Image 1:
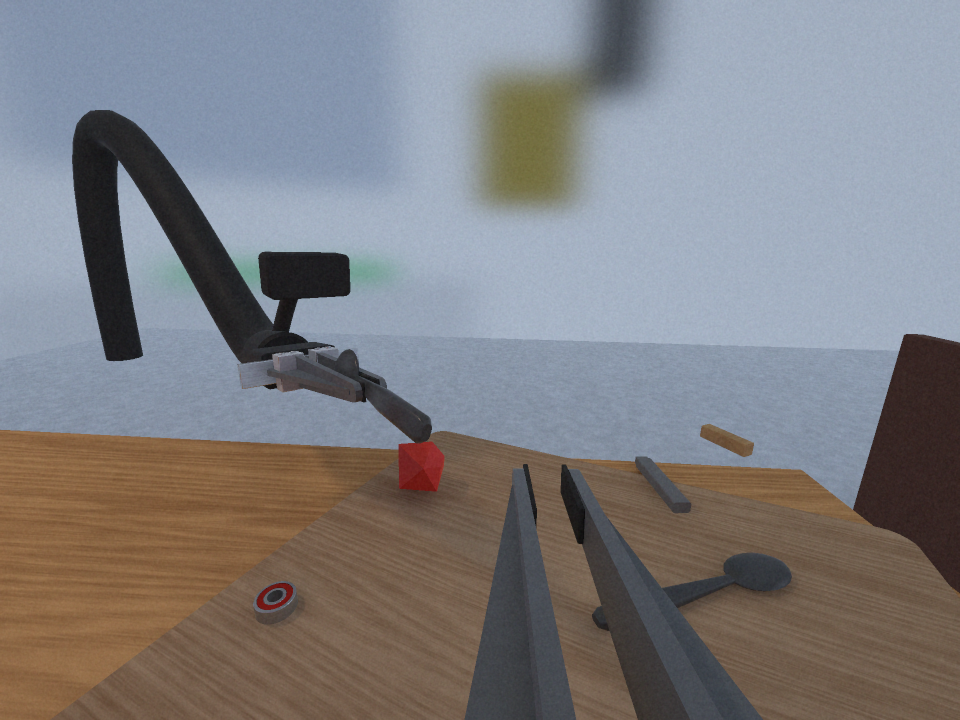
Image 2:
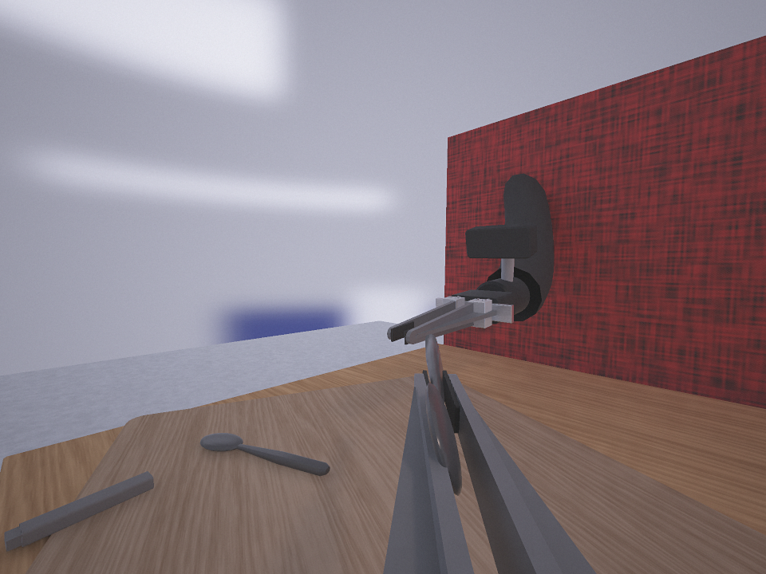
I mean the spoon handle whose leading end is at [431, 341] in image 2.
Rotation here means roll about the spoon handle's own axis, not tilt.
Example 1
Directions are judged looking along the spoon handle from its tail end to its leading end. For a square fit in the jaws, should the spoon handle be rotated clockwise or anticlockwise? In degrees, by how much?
Clockwise, 20°
